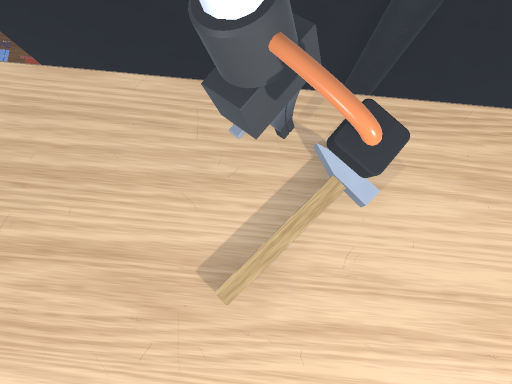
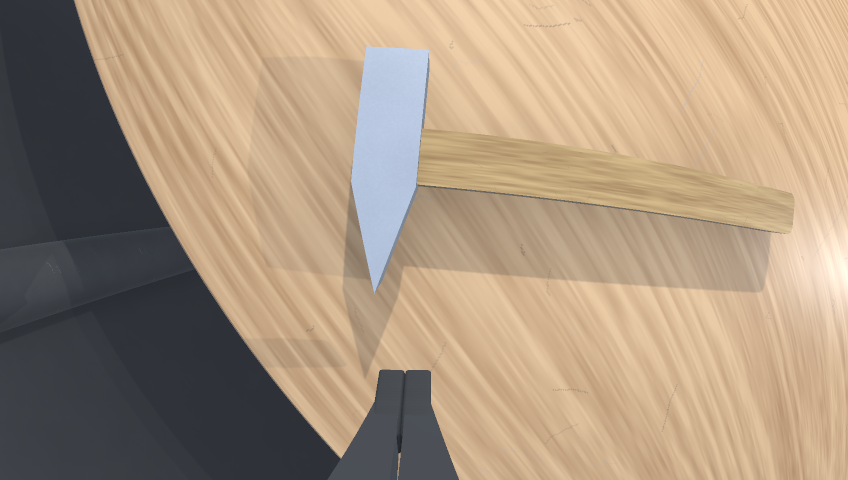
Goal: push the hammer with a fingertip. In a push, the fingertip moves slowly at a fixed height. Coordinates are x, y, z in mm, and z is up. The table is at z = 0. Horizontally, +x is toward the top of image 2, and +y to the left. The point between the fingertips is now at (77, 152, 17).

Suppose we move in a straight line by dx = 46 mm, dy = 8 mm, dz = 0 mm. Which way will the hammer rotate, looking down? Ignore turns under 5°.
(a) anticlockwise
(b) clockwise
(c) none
b

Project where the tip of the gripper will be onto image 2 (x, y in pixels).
(382, 256)

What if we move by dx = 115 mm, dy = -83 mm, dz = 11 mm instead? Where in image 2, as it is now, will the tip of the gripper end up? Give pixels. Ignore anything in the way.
(637, 64)
